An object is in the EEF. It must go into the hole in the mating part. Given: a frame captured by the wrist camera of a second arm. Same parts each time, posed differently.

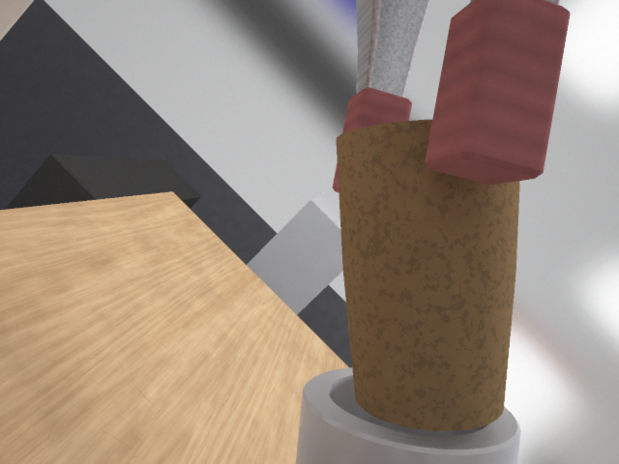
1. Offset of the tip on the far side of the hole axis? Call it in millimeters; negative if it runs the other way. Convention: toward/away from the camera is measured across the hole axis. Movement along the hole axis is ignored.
-4
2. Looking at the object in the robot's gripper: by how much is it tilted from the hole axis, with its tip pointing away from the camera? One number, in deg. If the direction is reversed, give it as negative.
3.7
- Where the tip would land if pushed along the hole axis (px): (424, 415)
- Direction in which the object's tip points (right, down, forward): [0.02, 1.00, 0.04]

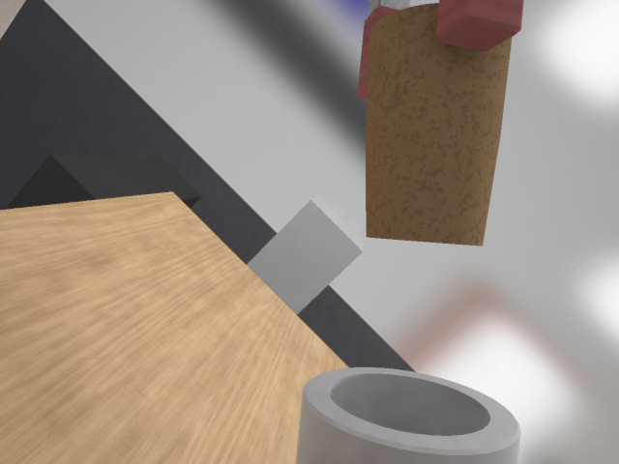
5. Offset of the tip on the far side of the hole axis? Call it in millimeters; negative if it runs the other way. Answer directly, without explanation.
10
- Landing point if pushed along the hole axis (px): (409, 377)
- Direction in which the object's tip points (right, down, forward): [-0.08, 1.00, 0.00]

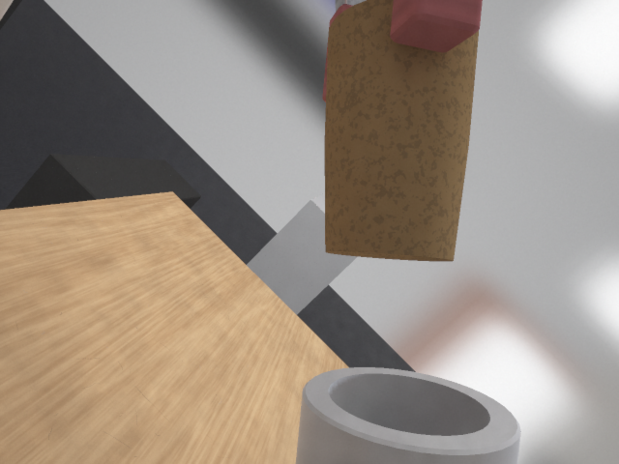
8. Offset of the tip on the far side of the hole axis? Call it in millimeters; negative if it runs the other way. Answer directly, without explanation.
2
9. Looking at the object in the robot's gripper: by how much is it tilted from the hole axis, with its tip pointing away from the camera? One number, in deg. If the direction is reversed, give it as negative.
-4.7
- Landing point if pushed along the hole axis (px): (375, 389)
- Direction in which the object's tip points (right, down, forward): [-0.08, 0.99, -0.08]

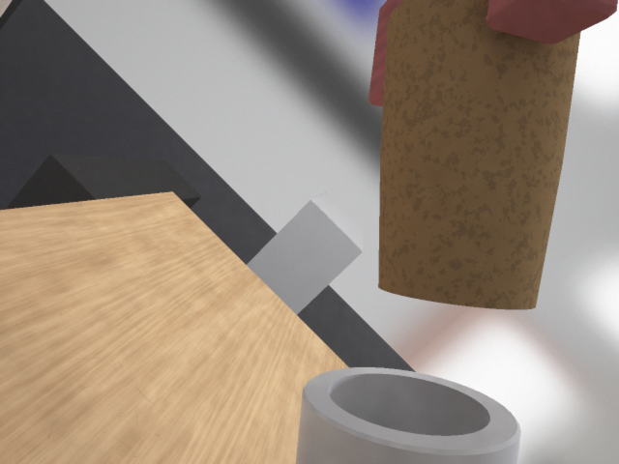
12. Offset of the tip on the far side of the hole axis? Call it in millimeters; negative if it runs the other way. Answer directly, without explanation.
-6
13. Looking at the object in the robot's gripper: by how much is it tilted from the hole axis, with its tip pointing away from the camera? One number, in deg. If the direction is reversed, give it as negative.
-0.1
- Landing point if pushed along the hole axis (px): (440, 424)
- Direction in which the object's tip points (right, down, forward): [-0.09, 1.00, 0.00]

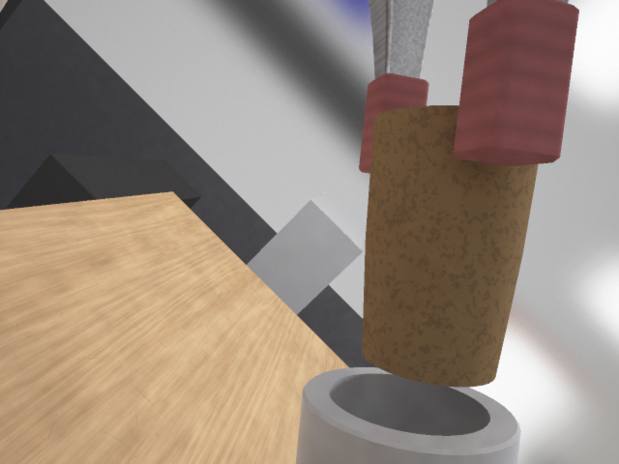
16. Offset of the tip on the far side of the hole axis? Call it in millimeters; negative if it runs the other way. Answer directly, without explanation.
1
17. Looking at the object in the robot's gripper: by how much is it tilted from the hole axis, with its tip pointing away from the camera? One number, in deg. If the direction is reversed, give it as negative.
2.4
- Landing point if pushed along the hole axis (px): (422, 398)
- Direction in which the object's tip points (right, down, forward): [-0.10, 0.99, 0.05]

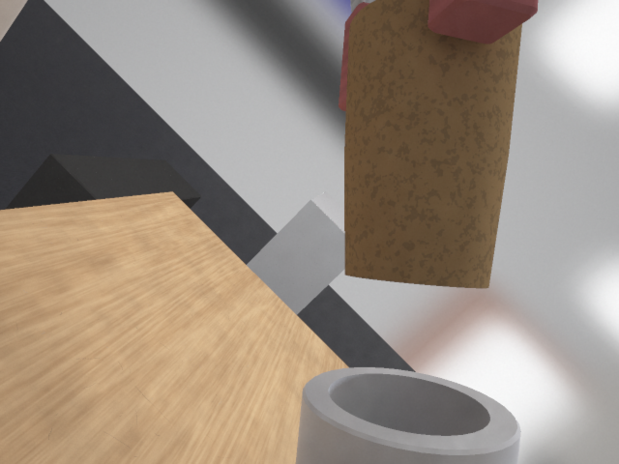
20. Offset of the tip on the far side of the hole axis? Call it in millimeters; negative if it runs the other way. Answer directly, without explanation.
-4
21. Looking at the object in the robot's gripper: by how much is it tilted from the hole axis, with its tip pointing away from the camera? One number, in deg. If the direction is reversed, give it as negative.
-2.5
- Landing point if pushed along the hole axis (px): (402, 409)
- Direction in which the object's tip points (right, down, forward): [-0.08, 1.00, -0.04]
